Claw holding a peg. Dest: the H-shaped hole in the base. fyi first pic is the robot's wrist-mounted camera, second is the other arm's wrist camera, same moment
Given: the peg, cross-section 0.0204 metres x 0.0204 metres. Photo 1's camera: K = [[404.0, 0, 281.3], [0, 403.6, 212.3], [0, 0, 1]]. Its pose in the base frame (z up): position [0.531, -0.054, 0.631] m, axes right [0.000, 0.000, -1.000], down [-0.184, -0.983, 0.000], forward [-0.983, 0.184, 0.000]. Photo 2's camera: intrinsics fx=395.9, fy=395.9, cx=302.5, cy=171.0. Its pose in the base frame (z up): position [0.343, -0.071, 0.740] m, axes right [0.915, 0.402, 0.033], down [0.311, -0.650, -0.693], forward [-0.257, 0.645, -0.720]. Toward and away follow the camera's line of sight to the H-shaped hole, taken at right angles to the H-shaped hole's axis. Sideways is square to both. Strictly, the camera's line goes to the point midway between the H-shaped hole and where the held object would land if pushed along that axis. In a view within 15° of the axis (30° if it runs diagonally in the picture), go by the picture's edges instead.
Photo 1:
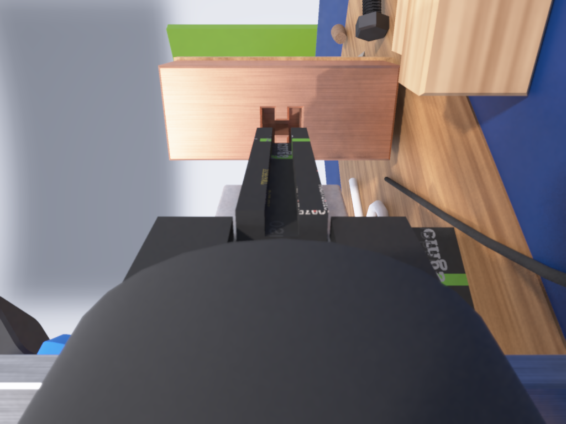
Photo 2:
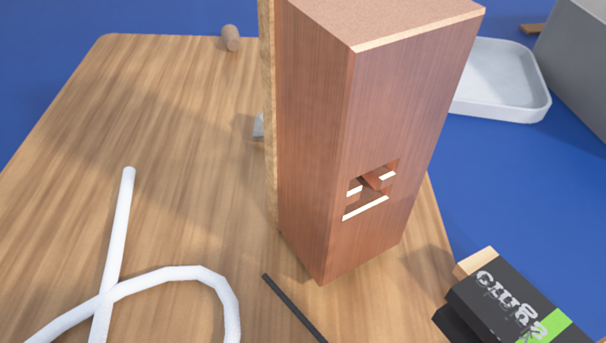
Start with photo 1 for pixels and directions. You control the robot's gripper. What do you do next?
It's lined up and straight, so push it straight in.
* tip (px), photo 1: (281, 151)
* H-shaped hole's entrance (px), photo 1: (281, 128)
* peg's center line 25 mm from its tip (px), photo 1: (281, 170)
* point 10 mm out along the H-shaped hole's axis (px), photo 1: (281, 132)
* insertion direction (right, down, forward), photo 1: [0.00, -0.41, 0.91]
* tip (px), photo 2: (464, 287)
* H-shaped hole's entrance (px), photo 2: (370, 189)
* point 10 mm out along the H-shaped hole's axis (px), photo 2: (388, 208)
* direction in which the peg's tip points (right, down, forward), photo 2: [-0.52, -0.63, 0.58]
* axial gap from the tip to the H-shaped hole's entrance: 45.5 mm
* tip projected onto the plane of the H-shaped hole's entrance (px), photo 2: (370, 189)
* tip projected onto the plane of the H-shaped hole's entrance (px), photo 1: (281, 128)
